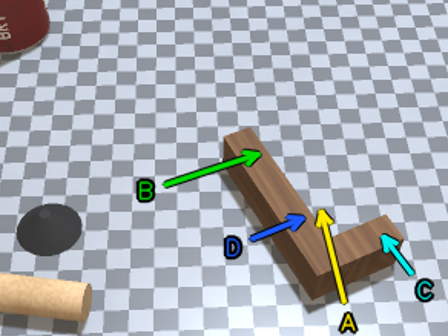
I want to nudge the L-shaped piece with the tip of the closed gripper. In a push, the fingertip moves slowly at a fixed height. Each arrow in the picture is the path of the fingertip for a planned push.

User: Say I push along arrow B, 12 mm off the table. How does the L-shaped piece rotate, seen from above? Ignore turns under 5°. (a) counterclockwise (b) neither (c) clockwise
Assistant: c
